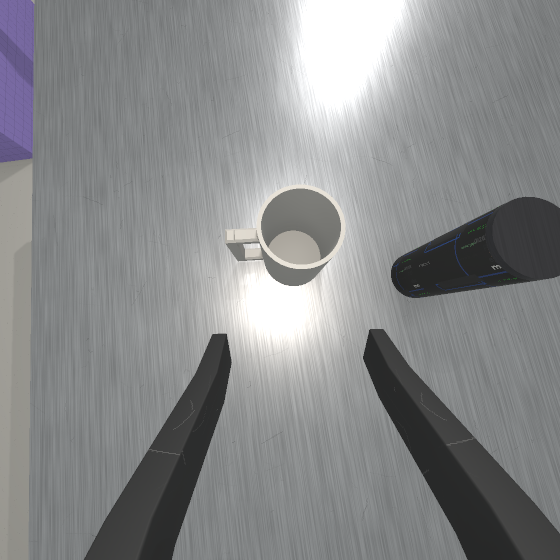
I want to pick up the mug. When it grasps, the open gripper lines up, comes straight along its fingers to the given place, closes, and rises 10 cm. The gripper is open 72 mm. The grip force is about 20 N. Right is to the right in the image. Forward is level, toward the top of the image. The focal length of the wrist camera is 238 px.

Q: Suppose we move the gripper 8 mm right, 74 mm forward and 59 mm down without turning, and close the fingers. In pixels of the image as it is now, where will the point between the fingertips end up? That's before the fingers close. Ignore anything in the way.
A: [300, 245]

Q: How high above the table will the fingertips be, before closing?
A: 85 mm

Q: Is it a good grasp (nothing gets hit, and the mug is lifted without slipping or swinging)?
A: Yes.
